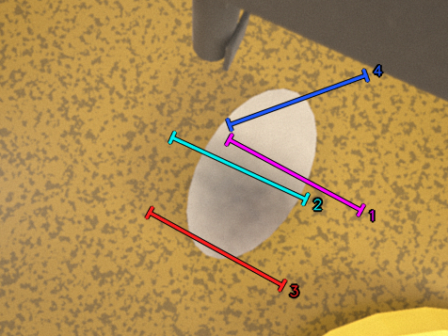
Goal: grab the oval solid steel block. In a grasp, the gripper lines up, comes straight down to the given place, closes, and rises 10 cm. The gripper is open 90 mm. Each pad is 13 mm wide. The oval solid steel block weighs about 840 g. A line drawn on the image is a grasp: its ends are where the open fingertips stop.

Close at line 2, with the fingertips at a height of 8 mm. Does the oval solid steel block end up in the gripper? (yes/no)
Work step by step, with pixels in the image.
Open fingertips: (172, 137) and (305, 199)
Way in: clear.
The fingers overlap it by 12 mm from their tips.
Width at the pads: 61 mm
Once gripped, the pads press on it head-on.
Weight: about 840 g
Center of mass: (249, 174), 1 mm horizontally from the middle of where it's gripped
The pads can hold that.
Answer: yes
